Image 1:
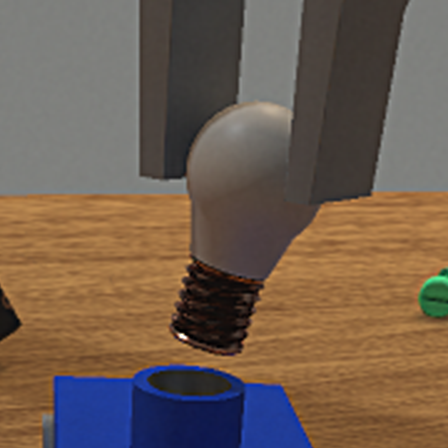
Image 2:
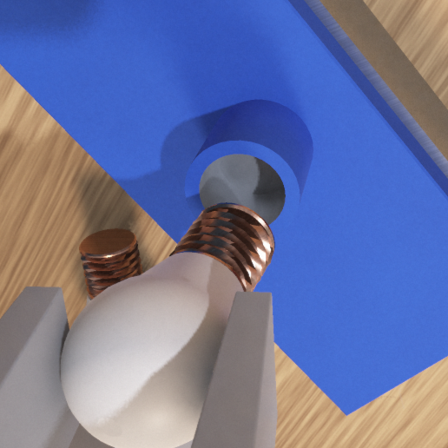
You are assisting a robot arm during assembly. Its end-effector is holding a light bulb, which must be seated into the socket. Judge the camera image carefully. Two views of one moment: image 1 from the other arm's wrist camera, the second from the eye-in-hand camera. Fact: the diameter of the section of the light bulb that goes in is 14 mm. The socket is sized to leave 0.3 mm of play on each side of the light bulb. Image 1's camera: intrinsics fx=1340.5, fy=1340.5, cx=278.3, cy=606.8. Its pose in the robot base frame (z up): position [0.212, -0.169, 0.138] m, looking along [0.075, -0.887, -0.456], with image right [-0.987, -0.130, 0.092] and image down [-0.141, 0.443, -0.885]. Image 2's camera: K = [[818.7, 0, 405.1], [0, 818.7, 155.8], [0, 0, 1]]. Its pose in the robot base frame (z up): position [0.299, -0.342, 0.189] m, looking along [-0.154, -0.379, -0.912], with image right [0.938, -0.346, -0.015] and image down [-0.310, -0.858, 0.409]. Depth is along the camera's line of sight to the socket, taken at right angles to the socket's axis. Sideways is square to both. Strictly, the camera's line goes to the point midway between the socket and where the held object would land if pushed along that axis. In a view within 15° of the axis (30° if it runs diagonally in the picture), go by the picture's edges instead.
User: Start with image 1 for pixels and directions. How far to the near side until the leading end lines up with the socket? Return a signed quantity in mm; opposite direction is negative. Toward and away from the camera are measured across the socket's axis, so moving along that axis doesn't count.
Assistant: 3.9
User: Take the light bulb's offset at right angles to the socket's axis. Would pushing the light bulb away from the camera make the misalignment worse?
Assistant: Yes
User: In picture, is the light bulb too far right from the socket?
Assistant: Yes
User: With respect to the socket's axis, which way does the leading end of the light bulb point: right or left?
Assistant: Left
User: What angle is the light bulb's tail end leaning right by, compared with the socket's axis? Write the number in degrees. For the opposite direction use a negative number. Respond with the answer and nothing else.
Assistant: 13
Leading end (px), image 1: [204, 340]
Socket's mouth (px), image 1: [189, 382]
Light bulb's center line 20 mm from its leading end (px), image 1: [240, 229]
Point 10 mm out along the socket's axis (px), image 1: [193, 325]
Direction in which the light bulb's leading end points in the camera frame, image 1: [-0.32, 0.85, 0.43]
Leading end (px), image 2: [237, 235]
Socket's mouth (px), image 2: [242, 193]
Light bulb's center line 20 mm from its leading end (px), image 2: [183, 316]
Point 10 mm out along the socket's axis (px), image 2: [229, 221]
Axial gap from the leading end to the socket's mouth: 6.5 mm
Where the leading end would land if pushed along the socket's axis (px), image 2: [244, 216]
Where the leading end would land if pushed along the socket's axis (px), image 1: [202, 376]
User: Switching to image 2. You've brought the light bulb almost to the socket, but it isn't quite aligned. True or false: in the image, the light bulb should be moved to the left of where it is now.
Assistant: True
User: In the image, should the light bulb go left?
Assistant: Yes
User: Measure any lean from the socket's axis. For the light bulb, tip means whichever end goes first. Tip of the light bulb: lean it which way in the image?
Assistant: Left
